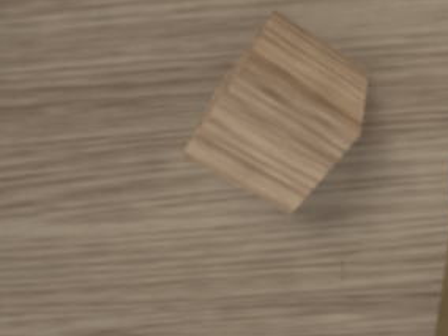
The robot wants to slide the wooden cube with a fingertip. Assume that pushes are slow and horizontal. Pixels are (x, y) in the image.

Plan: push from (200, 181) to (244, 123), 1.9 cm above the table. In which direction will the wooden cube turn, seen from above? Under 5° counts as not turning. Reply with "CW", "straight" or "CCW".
CW
